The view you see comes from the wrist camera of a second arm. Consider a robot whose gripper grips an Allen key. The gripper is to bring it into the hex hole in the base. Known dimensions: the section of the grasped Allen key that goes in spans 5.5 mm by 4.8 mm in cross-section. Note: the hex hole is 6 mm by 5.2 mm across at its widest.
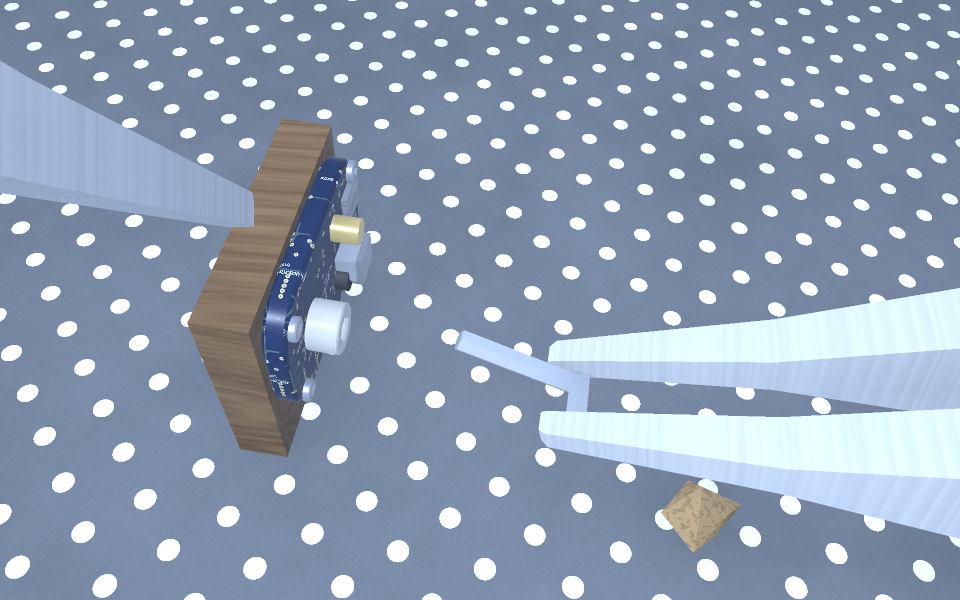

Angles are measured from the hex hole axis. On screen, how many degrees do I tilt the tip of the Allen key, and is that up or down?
12°, down
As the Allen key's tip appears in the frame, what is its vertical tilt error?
Tip tilted up
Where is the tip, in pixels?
[458, 339]
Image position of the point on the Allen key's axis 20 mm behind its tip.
[534, 368]
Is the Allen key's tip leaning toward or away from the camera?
It's leaning toward the camera.
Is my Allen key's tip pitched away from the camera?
No.
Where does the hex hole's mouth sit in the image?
[344, 328]
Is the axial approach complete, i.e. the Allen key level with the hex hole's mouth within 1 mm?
No
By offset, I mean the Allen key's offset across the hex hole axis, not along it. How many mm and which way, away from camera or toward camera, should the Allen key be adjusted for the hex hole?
4.1 mm toward the camera.
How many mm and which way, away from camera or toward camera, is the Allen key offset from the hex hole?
4.1 mm away from the camera.
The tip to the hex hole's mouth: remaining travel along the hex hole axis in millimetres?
26.3 mm
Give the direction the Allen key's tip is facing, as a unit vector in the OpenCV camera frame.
[-0.91, -0.36, -0.21]
